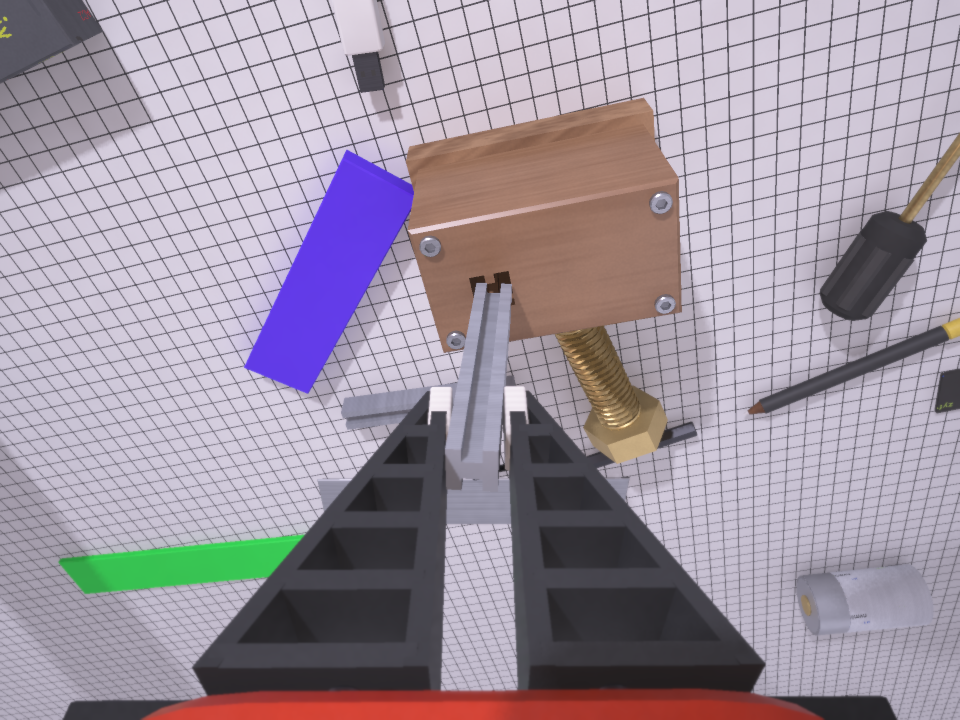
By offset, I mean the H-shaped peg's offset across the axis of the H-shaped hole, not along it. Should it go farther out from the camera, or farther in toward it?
Farther in toward the camera, 2.1 mm.

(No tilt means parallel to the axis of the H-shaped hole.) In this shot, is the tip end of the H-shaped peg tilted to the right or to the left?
It's tilted to the right.

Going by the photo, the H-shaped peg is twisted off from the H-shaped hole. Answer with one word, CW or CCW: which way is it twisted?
CW

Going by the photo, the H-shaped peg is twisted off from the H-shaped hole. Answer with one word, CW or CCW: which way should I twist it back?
CCW

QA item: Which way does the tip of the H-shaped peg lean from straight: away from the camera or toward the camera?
The tip leans 6.3° away from the camera.

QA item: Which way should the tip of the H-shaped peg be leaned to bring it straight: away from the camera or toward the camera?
The tip should be leaned 6.3° toward the camera.

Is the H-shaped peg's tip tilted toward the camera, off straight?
No.
